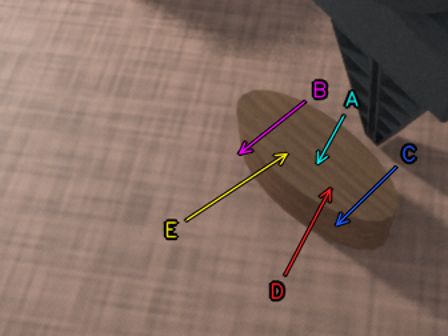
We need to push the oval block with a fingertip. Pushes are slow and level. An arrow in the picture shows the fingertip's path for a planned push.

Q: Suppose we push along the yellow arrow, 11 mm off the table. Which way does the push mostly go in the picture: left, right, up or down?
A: right

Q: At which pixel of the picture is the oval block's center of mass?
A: (312, 168)

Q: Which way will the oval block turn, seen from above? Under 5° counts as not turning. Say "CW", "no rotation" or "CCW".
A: CW
